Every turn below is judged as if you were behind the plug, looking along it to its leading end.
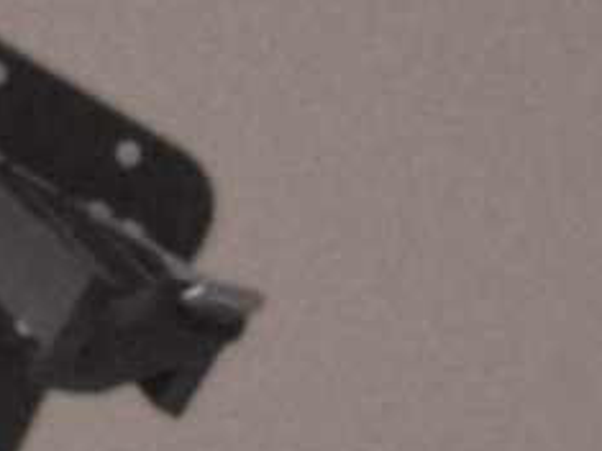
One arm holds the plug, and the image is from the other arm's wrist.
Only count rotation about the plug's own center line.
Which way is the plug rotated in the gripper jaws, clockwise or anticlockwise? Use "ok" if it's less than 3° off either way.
clockwise
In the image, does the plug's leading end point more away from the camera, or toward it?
toward
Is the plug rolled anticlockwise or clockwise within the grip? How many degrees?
16.0° clockwise
